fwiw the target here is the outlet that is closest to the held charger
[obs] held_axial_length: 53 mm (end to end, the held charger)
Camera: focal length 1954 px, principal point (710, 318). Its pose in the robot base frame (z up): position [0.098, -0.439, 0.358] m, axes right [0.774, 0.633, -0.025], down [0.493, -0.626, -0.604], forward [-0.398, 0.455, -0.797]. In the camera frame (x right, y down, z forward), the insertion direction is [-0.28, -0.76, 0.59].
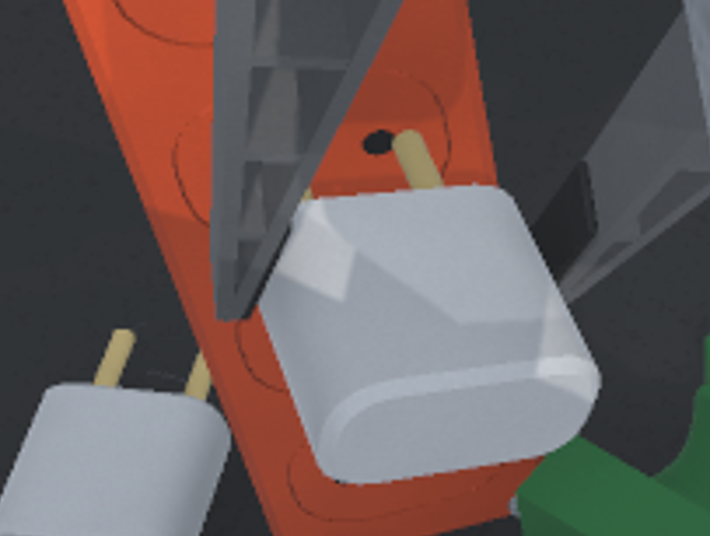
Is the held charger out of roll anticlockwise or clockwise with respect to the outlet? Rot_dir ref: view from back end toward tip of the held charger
clockwise
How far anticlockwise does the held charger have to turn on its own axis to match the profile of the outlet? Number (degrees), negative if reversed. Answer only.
19.0
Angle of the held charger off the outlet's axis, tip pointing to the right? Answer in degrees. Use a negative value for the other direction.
-7.5
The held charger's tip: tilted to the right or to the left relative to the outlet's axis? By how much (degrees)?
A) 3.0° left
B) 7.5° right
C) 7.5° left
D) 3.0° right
C
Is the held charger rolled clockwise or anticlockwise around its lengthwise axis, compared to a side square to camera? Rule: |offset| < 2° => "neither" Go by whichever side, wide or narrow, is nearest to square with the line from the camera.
clockwise
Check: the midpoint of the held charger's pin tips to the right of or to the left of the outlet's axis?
right
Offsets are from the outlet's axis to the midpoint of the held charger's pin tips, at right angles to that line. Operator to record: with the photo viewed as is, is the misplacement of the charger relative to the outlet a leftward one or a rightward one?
Rightward
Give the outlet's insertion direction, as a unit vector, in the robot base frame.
[-0.82, 0.57, 0.00]
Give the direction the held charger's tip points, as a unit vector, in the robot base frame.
[-0.89, 0.46, 0.00]
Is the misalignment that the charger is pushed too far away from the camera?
No
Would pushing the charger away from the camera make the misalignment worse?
No
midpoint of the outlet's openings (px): (315, 157)
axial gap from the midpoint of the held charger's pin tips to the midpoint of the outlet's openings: 5.0 mm
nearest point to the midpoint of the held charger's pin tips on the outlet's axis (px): (320, 182)
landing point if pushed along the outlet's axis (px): (336, 119)
